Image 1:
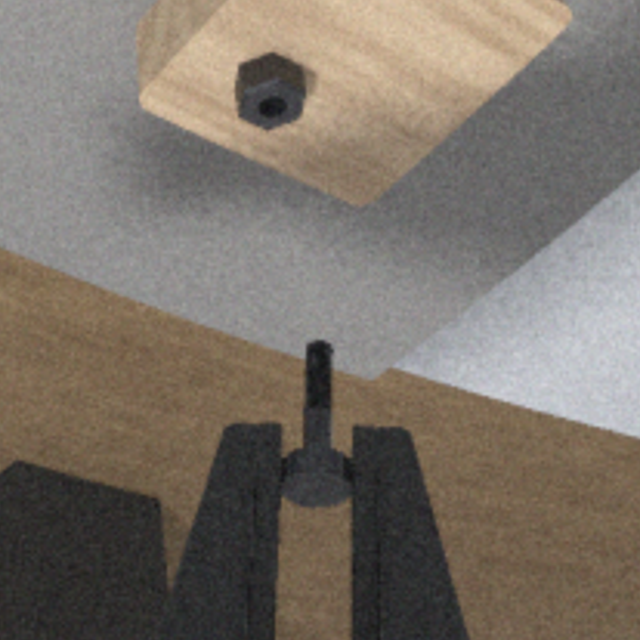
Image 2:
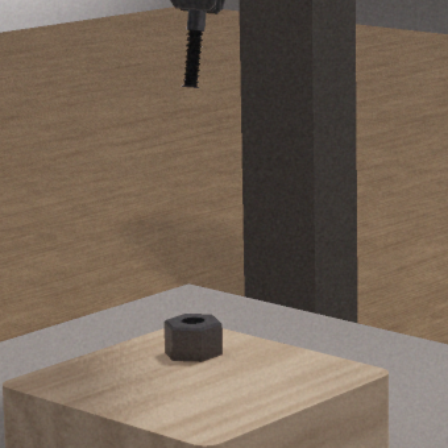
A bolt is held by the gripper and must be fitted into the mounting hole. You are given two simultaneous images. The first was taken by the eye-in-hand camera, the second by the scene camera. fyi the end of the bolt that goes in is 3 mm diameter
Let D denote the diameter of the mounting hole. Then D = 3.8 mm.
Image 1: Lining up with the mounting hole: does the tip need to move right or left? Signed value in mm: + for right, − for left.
-0.1
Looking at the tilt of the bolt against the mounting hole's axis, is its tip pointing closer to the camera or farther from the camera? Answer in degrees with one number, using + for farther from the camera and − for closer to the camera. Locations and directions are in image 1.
7
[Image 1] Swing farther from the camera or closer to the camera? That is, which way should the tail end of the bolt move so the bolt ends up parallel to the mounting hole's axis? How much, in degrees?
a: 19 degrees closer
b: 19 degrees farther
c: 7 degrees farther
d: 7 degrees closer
c
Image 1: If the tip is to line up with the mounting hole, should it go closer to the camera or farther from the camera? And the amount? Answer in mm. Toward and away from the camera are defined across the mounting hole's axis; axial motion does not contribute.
0.5 mm farther
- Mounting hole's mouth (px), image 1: (272, 107)
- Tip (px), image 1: (319, 348)
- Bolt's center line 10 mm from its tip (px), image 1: (317, 421)
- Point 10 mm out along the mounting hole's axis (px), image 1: (282, 162)
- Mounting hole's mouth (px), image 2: (193, 320)
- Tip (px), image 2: (190, 87)
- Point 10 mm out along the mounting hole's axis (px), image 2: (191, 261)
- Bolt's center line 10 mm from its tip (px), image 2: (196, 25)
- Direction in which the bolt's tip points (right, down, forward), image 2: [-0.09, 1.00, 0.00]
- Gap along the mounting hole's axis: 38.6 mm
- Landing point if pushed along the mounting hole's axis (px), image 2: (195, 320)
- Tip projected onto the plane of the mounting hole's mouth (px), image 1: (273, 104)
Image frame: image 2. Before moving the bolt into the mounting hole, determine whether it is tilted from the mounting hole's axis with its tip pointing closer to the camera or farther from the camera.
Closer
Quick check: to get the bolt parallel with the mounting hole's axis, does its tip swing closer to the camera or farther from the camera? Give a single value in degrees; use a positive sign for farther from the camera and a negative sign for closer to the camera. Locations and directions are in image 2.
9
